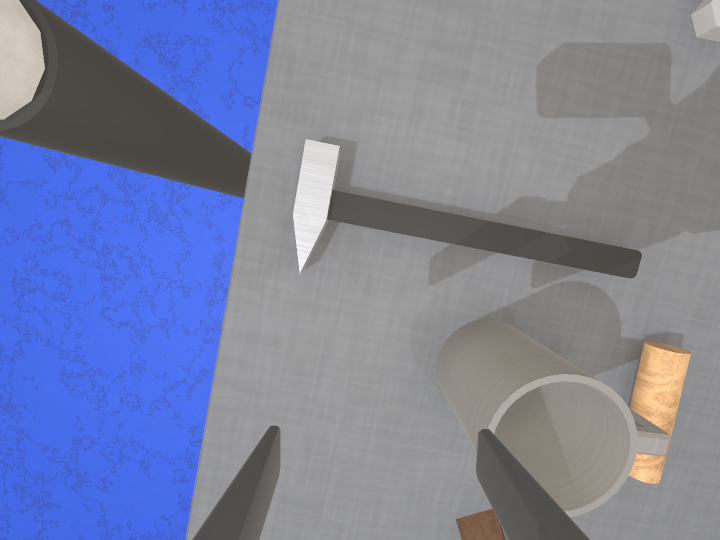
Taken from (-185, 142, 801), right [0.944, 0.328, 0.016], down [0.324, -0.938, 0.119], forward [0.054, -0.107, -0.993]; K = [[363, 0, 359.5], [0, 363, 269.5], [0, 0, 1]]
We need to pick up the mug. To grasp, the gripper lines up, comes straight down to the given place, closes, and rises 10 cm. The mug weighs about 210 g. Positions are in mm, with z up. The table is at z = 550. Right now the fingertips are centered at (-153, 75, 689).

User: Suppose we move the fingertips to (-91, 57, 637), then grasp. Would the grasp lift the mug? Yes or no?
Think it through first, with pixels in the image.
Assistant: Open fingertips: (412, 453) and (545, 455)
Their height above the table: 87 mm
Way in: clear.
The fingers overlap it by 10 mm from their tips.
Width at the pads: 7 mm
Once gripped, the pads press on it about 5° from head-on.
Weight: about 210 g
Center of mass: (520, 395), 39 mm horizontally from the middle of where it's gripped
The pads can hold that.
Answer: Yes
